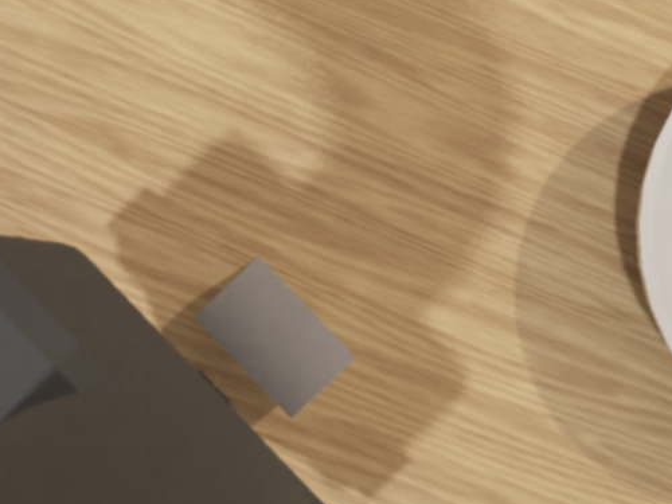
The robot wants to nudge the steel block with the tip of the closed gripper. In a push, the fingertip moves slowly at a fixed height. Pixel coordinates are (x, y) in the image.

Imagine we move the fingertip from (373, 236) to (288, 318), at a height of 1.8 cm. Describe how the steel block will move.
It slides along with almost no turn.
